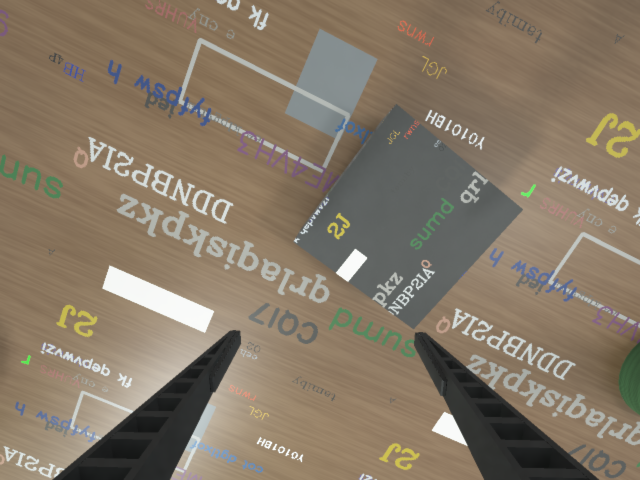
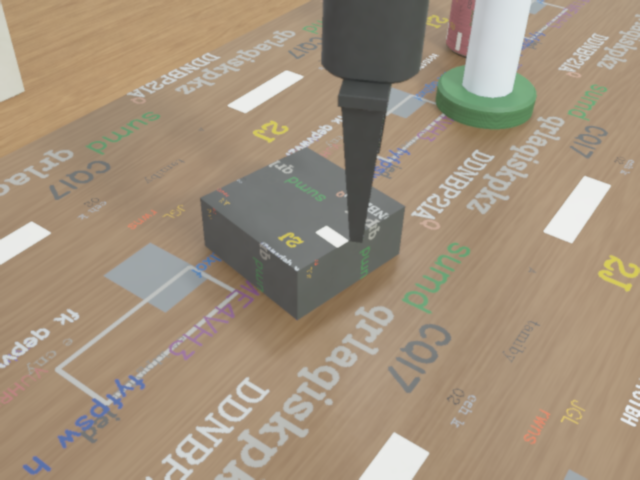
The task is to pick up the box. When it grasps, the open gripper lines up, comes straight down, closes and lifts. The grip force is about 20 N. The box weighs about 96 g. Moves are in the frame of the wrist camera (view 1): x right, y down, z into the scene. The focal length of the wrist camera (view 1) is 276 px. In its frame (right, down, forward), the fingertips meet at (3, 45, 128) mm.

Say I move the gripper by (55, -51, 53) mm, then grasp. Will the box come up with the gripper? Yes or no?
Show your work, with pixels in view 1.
Open fingertips: (348, 231) and (471, 232)
Their height above the table: 26 mm
Way in: a finger hits the box at (484, 241).
Answer: No
